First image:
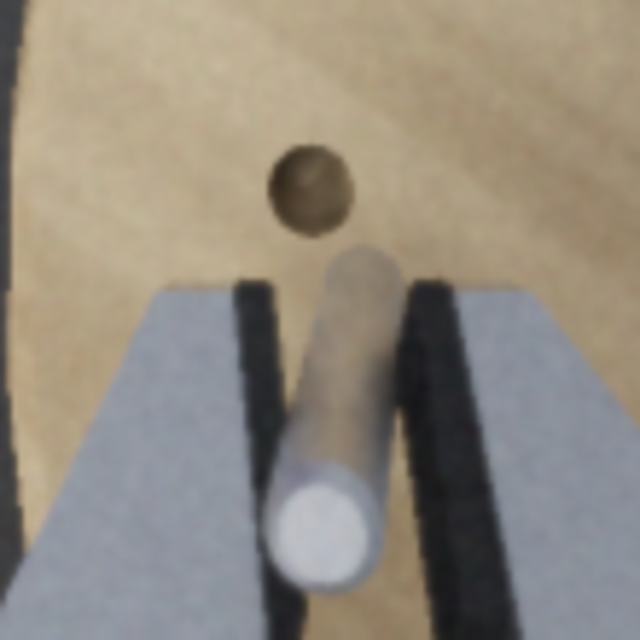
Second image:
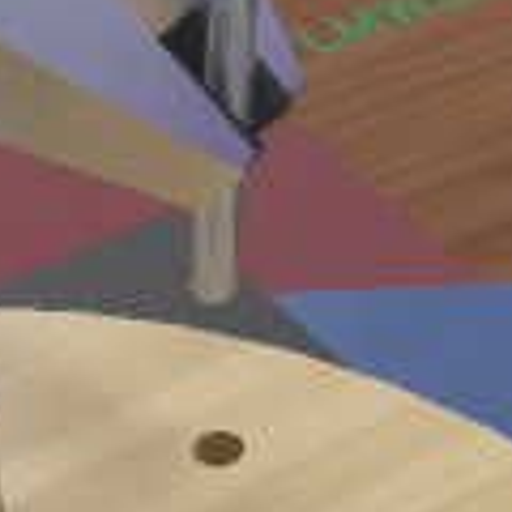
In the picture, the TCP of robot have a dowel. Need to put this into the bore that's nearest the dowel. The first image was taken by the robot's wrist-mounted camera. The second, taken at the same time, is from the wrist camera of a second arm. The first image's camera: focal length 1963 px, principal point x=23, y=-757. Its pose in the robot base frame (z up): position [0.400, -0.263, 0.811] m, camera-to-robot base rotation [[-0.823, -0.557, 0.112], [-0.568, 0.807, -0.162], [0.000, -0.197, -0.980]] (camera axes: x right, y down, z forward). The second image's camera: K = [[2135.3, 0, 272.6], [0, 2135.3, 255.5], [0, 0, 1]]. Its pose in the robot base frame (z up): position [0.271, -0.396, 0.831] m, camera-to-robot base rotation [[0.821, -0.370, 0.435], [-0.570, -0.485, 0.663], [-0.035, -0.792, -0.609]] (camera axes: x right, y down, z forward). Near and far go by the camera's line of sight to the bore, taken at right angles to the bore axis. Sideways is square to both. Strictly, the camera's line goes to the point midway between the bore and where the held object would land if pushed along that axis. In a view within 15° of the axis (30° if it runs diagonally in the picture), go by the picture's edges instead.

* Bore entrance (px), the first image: x=311, y=190
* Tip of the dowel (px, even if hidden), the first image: x=365, y=288
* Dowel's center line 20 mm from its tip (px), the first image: x=345, y=404
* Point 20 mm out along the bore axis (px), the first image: x=360, y=285
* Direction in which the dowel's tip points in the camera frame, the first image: [0.21, 0.23, 0.95]
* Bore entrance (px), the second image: x=218, y=448
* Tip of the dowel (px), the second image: x=212, y=295
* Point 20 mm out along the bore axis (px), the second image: x=208, y=311
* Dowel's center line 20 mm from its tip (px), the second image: x=225, y=122
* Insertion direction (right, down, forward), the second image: [0.03, 0.79, 0.61]
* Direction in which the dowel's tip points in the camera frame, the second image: [-0.08, 0.89, 0.45]
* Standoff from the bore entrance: 22.2 mm
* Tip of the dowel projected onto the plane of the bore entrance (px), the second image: x=222, y=449
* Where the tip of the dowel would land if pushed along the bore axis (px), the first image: x=310, y=182

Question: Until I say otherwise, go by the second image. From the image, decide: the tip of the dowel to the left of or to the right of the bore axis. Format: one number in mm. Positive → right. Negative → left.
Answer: 0.5

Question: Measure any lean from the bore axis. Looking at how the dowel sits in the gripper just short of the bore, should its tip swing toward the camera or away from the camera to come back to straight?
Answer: Its tip should swing 10° away from the camera.

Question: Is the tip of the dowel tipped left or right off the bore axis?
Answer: Left

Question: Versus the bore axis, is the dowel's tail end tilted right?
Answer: Yes

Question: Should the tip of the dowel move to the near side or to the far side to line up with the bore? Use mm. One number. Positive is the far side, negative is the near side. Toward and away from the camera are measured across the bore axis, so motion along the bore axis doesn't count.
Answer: 0.2

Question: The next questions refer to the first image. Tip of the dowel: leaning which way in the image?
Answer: Right
